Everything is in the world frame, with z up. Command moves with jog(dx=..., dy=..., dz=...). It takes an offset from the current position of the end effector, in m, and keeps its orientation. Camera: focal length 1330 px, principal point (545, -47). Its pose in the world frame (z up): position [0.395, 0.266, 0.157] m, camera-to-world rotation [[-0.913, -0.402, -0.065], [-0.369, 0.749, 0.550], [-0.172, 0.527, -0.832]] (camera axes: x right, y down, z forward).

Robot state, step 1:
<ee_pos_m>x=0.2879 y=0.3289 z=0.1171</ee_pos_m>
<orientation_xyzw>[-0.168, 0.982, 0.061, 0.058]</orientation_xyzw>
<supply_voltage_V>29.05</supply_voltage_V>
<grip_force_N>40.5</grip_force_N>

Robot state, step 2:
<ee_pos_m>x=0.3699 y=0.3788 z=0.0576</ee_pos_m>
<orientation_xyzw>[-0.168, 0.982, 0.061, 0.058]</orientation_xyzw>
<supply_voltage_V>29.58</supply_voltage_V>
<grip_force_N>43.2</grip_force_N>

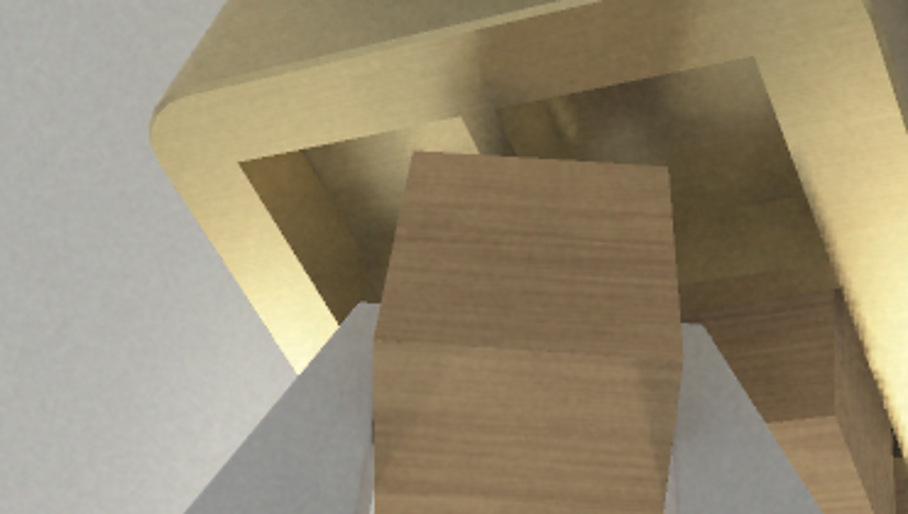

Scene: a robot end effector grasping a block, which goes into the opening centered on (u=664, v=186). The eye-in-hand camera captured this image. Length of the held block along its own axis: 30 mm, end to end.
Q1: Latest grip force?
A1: 43.2 N

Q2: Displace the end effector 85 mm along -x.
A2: jog(dx=-0.0850, dy=0.0000, dz=0.0000)

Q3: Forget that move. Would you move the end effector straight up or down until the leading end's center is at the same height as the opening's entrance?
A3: jog(dx=0.0000, dy=0.0000, dz=-0.0068)
